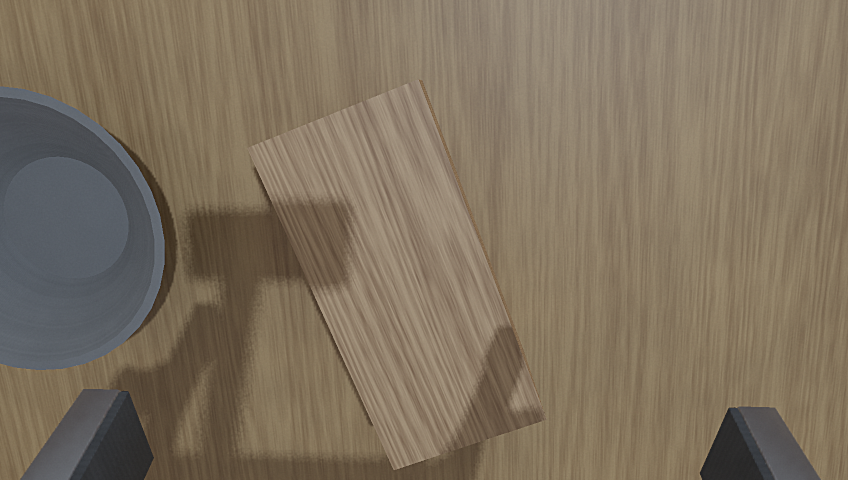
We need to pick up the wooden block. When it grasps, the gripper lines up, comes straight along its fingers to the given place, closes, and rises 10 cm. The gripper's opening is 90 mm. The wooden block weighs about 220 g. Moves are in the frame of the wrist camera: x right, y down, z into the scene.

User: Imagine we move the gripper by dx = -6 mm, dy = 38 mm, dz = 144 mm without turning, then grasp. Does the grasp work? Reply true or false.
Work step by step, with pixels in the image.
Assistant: Open fingertips: (294, 409) and (522, 416)
Their height above the table: 23 mm
Way in: clear.
The fingers overlap it by 29 mm from their tips.
They meet a corner or a slope.
That's too steep for friction to hold.
Answer: false
